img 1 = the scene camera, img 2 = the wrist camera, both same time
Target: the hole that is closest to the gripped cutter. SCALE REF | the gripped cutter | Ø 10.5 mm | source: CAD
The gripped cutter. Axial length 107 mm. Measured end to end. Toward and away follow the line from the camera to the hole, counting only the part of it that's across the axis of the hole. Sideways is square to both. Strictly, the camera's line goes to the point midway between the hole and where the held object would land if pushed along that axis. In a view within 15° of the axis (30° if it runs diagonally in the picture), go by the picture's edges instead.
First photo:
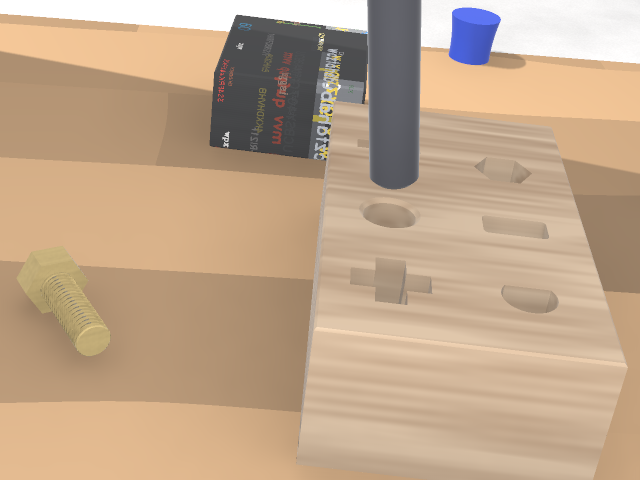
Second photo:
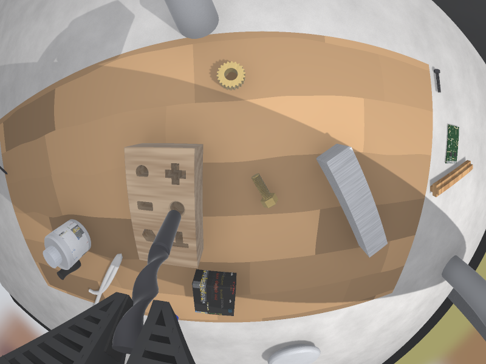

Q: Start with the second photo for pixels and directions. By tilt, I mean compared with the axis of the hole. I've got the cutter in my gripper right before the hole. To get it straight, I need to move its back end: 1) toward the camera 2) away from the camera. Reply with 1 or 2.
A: 2
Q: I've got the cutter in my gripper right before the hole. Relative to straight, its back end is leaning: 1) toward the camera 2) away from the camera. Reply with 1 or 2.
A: 1
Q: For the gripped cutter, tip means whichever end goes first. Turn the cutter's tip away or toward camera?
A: toward
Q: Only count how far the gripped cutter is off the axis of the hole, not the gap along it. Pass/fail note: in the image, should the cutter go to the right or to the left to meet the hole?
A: To the left
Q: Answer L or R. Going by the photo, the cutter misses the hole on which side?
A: R
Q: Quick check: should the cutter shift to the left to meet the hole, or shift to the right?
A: It should shift to the left.
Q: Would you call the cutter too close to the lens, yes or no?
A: No
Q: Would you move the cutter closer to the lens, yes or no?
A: Yes
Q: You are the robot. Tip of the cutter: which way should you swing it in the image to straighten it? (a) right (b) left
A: a
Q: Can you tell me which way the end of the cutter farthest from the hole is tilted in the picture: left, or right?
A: Right
